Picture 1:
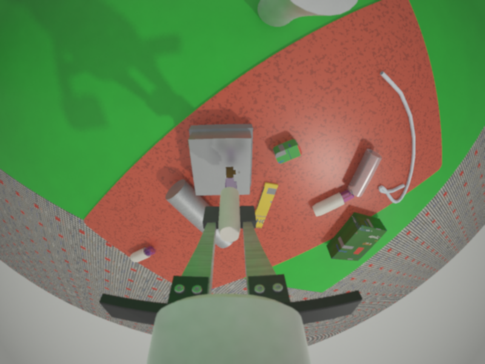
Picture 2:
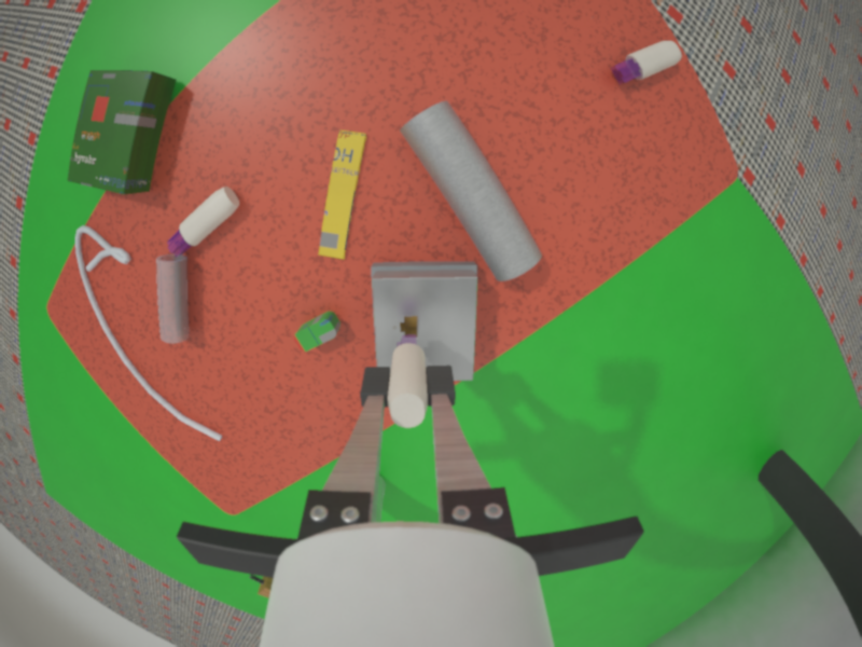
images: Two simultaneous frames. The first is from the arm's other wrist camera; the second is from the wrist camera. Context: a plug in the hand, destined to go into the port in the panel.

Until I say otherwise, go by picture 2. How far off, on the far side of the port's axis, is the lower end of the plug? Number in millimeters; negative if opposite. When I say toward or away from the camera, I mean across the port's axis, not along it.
1.8
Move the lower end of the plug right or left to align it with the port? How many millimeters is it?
0.4 mm right
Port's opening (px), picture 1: x=229, y=172
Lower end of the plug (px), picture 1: x=229, y=183
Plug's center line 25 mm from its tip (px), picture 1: x=229, y=204
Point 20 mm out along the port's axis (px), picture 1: x=229, y=185
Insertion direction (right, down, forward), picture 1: [-0.04, -0.57, 0.82]
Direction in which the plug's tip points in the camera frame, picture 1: [-0.04, -0.57, 0.82]
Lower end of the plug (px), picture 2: x=409, y=346
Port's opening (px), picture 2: x=410, y=327
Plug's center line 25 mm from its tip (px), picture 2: x=408, y=371
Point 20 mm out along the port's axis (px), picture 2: x=410, y=342
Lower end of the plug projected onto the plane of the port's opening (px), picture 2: x=409, y=330
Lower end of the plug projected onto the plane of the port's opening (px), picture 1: x=230, y=170
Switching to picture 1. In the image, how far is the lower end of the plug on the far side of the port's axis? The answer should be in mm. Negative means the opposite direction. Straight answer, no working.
-1.8
